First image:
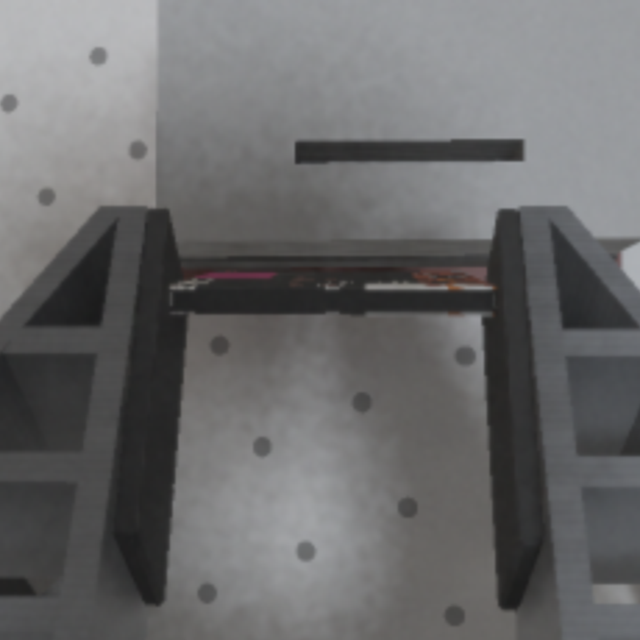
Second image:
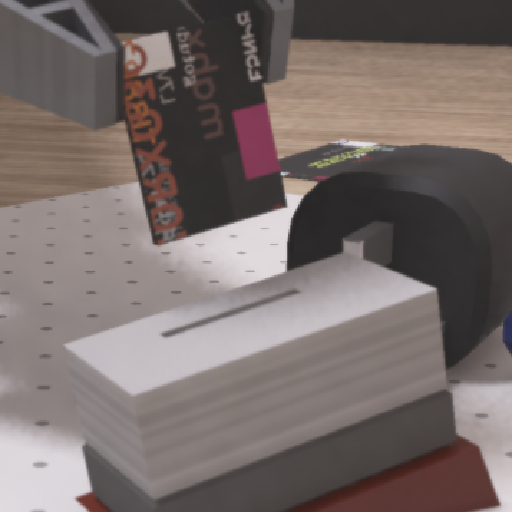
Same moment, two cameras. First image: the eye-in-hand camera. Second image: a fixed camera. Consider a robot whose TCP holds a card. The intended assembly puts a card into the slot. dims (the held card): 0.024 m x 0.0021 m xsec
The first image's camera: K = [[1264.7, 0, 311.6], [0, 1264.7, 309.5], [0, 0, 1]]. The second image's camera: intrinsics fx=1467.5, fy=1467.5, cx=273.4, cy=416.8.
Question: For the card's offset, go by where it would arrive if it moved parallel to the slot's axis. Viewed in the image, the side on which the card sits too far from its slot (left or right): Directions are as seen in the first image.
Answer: Left
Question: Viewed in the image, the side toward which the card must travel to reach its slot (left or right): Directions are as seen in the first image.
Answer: Right
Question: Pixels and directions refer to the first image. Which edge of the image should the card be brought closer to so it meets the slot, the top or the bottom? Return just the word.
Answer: top
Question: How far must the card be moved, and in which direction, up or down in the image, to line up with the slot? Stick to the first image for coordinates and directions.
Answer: 14.6 mm up
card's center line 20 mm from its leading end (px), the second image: [195, 104]
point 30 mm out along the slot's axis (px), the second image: [199, 124]
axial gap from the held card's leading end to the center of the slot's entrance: 9.1 mm
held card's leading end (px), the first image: [338, 281]
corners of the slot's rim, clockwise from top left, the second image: [158, 333], [294, 288], [302, 292], [165, 338]
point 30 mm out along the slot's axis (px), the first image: [425, 84]
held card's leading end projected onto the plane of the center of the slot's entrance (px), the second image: [230, 278]
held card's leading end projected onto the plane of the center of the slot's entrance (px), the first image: [340, 288]
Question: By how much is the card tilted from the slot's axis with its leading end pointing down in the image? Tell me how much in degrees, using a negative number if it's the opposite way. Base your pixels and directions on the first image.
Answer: -7
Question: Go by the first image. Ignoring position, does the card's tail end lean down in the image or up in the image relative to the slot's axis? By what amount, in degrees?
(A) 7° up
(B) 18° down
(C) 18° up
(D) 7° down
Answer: D
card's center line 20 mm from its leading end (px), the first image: [335, 292]
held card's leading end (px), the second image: [221, 225]
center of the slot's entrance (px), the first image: [409, 151]
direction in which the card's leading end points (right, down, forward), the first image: [0.04, -0.07, 1.00]
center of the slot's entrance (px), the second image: [231, 312]
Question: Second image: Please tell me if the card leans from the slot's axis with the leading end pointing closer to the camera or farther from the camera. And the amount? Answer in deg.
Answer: 7° closer
